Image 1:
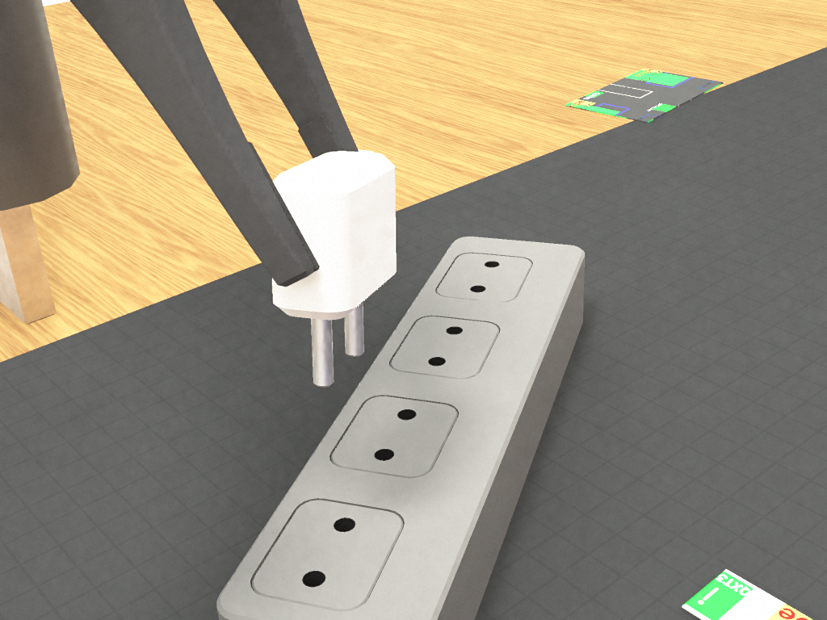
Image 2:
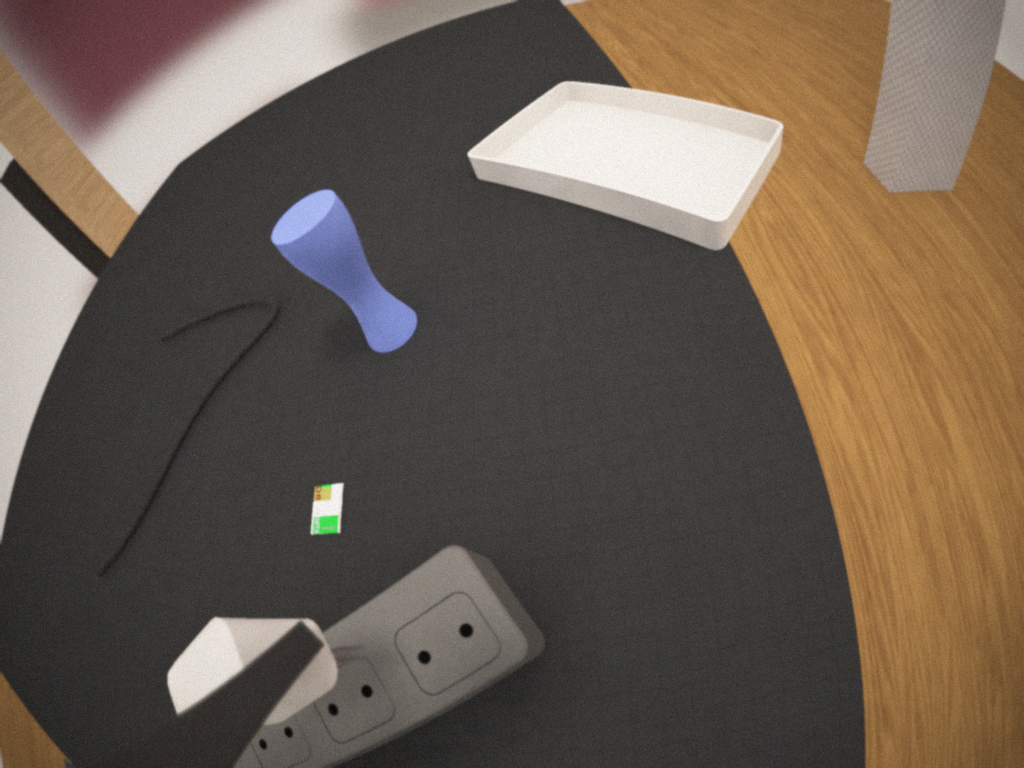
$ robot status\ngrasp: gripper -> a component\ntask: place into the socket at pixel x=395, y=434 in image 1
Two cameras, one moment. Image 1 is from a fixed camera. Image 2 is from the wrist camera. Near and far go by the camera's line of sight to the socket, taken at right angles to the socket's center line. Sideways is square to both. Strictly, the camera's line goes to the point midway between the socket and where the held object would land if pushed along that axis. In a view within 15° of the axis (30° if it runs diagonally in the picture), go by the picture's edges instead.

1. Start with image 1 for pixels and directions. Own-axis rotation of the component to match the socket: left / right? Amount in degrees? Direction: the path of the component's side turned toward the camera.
1 deg left
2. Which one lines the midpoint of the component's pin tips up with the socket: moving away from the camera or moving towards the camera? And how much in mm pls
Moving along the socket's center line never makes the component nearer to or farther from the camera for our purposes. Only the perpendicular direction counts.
32 mm away
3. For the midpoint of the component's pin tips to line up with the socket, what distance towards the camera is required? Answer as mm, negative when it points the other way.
-32
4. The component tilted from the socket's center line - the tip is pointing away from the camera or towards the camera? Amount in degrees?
10 deg towards
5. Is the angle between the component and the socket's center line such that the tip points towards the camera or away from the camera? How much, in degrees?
10 deg towards
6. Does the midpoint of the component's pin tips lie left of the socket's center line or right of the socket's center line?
left
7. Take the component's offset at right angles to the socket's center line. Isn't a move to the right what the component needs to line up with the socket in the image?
Yes
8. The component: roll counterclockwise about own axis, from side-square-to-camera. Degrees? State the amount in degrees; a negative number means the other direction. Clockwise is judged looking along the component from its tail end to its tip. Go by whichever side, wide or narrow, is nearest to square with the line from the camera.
-22
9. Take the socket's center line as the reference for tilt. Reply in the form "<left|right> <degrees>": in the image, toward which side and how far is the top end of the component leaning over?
right 4
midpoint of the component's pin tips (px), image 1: (339, 368)
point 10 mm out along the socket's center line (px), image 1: (393, 403)
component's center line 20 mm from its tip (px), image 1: (337, 283)
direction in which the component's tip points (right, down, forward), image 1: [0.01, 0.95, 0.32]
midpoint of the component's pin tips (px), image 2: (343, 666)
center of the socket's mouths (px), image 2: (349, 700)
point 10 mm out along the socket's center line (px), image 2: (333, 703)
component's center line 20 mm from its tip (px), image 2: (287, 674)
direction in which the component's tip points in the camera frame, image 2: [0.41, 0.36, 0.84]
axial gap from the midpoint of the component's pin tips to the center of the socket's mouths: 42 mm
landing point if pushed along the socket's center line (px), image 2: (413, 660)
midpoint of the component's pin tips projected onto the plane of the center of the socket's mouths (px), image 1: (354, 514)
